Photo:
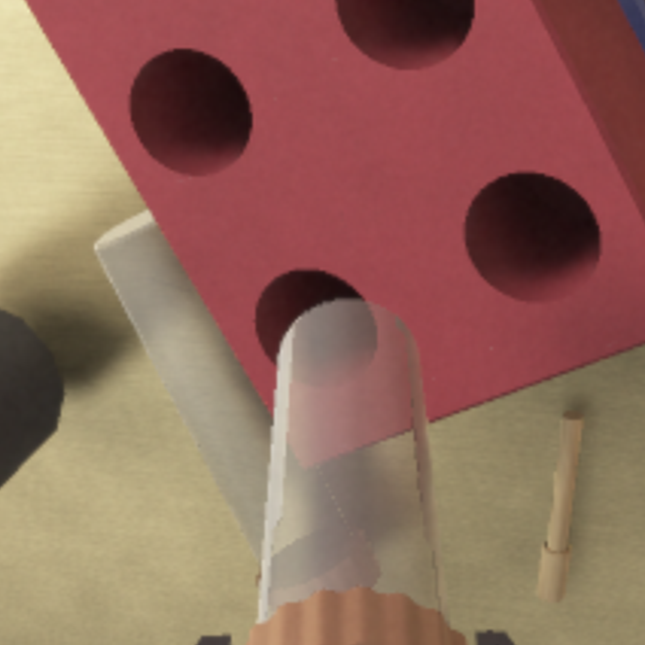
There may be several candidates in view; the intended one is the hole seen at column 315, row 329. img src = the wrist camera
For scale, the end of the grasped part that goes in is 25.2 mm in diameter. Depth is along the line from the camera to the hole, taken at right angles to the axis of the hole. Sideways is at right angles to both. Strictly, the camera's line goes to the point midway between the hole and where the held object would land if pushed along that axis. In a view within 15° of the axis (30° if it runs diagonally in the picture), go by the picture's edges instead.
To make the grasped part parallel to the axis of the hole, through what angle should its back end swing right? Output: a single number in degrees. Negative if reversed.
-14
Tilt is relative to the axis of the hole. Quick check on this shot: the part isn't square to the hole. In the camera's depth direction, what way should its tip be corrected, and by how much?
Toward the camera, 13°
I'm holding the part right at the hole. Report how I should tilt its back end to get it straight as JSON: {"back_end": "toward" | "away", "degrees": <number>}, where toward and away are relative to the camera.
{"back_end": "away", "degrees": 13}
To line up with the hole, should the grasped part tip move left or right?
left
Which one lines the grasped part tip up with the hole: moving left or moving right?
left
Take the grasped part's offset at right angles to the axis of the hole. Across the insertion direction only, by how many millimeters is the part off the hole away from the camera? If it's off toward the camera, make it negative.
-24.4 mm
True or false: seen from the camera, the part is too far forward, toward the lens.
True
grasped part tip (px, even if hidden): x=349, y=362
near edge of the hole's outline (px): x=350, y=285
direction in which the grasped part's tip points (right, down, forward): [-0.03, -0.52, 0.85]
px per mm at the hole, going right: 4.8
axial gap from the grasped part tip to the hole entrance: 40.5 mm
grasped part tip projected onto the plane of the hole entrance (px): x=415, y=277
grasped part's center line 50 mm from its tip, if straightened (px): x=241, y=501
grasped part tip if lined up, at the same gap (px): x=241, y=417
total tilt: 20°
